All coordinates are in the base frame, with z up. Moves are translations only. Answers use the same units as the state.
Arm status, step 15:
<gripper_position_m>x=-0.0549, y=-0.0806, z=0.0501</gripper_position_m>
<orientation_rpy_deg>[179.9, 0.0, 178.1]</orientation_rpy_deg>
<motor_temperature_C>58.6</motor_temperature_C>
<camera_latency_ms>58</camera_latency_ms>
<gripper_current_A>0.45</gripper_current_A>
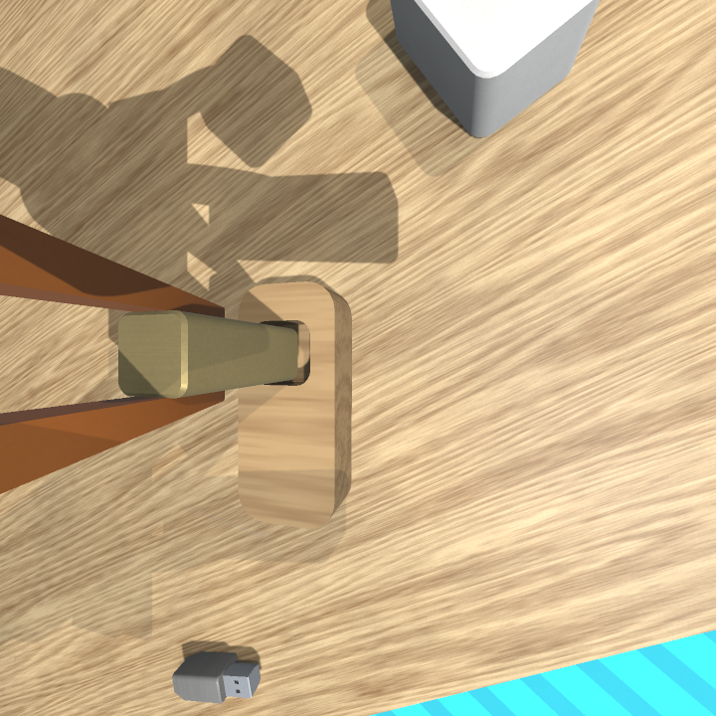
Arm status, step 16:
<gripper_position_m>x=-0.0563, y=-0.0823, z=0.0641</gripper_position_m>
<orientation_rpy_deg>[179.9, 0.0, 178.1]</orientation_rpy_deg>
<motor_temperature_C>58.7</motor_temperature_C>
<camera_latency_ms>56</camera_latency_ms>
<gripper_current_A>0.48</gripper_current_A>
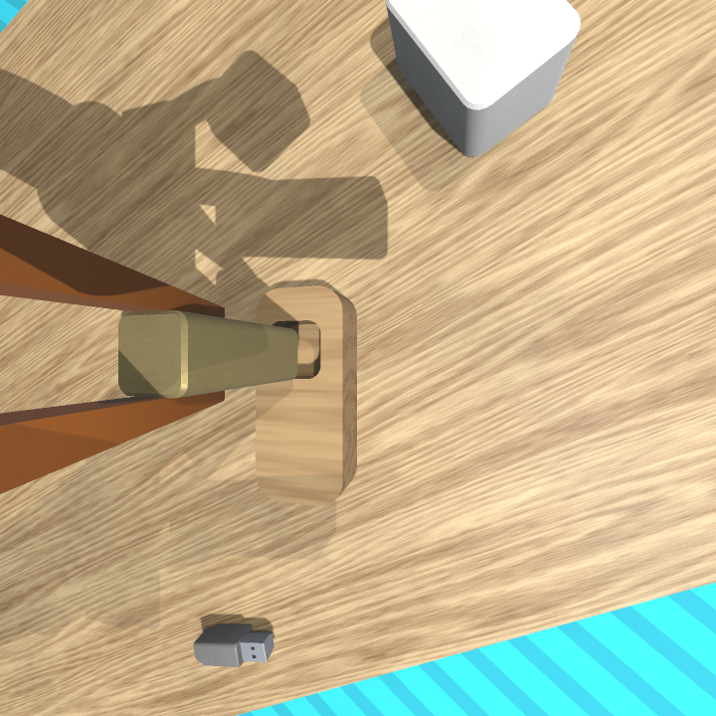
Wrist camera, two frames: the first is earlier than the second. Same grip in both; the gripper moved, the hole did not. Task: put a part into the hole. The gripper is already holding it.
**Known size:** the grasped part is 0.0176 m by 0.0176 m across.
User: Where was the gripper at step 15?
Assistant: x=-0.0549, y=-0.0806, z=0.0501
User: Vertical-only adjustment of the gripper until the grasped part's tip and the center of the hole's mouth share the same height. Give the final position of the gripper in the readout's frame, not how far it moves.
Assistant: x=-0.0563, y=-0.0823, z=0.0500
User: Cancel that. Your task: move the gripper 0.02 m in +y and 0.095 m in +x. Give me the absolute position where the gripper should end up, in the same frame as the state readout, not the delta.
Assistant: x=0.0387, y=-0.0623, z=0.0641
